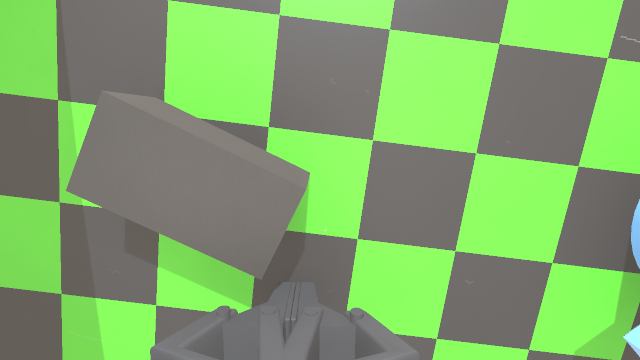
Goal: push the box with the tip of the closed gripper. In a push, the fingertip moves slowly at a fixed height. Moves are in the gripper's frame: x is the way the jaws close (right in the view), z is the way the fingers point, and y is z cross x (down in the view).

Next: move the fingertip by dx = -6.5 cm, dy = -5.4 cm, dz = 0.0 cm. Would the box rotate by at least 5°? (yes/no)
yes
